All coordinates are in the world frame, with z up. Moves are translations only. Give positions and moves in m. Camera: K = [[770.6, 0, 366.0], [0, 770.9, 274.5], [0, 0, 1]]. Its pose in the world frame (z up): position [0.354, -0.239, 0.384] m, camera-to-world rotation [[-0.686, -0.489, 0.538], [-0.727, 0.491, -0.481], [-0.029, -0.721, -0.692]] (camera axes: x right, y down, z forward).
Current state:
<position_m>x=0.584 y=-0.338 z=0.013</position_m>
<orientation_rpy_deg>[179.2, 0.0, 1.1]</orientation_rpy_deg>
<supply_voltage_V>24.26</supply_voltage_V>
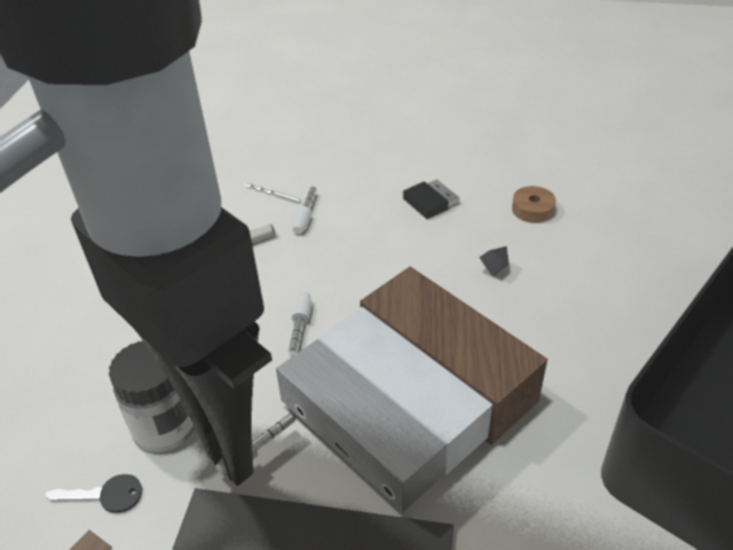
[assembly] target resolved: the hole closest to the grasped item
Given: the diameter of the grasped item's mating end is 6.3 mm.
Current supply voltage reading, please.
24.26 V
